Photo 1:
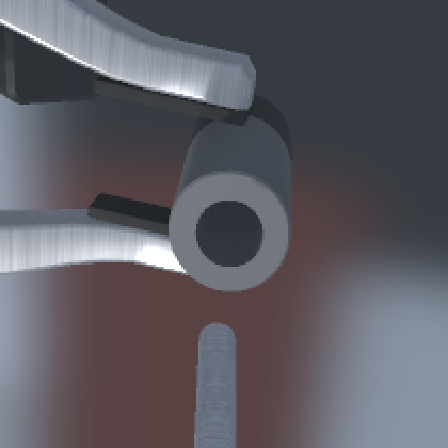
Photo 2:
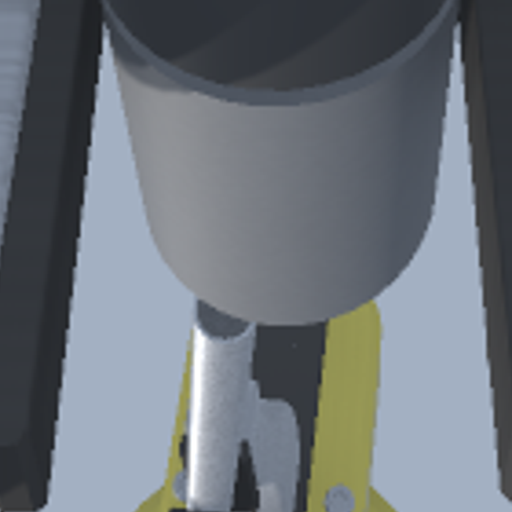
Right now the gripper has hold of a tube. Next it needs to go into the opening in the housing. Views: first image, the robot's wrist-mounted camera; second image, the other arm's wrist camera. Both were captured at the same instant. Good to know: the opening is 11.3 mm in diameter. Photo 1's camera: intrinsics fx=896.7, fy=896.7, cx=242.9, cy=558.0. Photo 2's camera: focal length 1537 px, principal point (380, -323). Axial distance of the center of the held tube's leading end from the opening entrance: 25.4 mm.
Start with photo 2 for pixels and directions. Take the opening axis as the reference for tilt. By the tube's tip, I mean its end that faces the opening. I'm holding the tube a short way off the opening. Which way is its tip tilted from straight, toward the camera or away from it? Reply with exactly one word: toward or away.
toward
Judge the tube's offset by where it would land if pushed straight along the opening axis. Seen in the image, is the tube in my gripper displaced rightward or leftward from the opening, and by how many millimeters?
Leftward, 6 mm
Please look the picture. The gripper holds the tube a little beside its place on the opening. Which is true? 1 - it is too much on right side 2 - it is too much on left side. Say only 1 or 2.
2
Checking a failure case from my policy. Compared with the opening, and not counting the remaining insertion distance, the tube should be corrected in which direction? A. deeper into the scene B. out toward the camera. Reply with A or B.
B
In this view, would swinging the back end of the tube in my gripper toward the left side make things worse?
Yes
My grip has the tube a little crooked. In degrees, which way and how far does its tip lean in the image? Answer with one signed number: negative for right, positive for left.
-4°
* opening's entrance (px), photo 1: (229, 234)
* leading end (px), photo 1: (217, 338)
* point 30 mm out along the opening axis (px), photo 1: (217, 317)
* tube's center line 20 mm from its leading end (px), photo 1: (215, 421)
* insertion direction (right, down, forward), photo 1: [0.04, -0.66, 0.75]
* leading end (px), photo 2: (225, 309)
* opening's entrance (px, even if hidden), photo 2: (290, 179)
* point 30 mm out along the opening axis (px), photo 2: (296, 333)
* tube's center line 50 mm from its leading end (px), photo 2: (213, 450)
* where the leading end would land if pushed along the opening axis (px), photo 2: (208, 174)
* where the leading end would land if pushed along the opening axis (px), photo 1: (226, 267)
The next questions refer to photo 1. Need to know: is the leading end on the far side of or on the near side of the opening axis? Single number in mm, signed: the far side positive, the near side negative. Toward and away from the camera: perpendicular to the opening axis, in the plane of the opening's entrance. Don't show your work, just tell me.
+6
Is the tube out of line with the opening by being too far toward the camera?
No
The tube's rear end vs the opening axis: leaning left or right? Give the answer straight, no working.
right
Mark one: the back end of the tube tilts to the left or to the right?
right
